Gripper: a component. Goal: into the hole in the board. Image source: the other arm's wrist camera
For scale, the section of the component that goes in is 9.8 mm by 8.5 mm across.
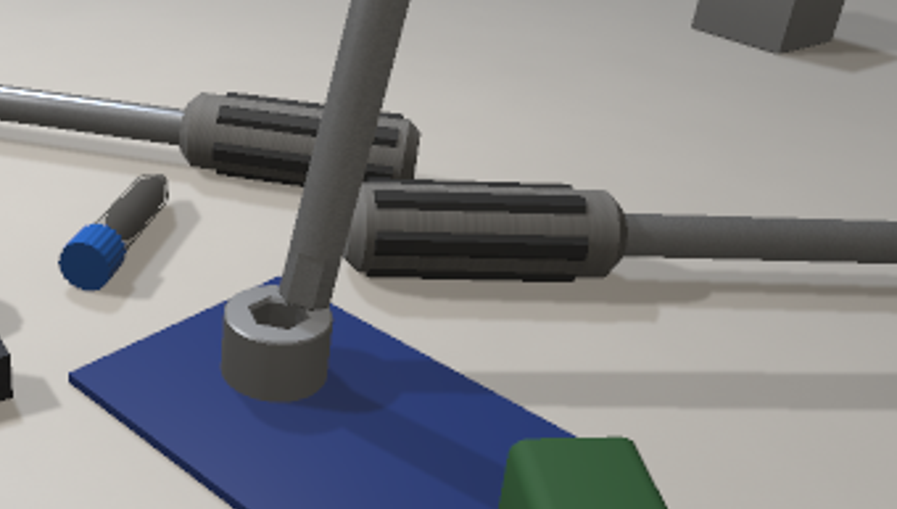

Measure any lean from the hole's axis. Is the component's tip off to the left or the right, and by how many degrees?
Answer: The left, 8.7°
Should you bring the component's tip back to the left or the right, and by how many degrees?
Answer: The right, 8.7°
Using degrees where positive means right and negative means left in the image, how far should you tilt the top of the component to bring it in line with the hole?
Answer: -8.7°
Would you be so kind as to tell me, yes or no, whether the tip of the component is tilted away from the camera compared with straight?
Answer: No
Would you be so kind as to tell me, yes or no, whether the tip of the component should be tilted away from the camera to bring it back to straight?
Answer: Yes
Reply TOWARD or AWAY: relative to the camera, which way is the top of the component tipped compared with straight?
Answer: AWAY
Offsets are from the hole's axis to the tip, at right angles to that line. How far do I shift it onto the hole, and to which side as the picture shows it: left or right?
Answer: 4.2 mm to the left
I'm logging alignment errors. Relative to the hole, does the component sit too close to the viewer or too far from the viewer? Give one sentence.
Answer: It sits too far from the viewer.
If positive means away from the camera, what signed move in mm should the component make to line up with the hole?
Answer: -2.1 mm
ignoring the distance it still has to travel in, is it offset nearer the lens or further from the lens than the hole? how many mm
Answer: further from the lens, 2.1 mm
